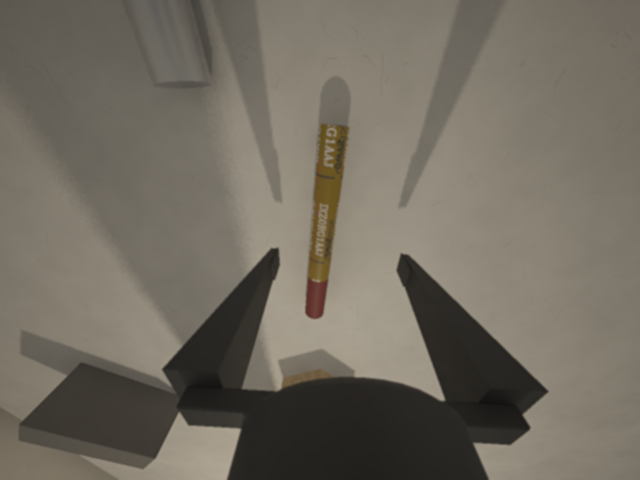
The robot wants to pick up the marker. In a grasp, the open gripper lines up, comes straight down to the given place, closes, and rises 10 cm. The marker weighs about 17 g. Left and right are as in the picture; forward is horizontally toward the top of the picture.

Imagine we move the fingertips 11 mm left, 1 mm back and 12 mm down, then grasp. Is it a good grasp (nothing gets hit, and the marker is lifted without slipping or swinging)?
No.
